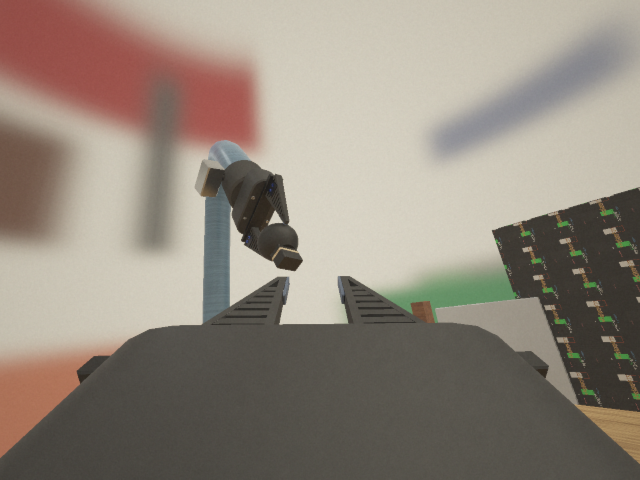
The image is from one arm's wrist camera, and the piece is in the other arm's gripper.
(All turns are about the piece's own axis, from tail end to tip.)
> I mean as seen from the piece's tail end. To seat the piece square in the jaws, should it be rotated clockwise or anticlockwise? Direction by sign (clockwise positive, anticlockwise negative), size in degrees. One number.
8.4

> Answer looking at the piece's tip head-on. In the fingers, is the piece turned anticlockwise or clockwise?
Clockwise

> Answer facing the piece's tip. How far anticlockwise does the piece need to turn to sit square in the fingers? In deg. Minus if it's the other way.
8.4
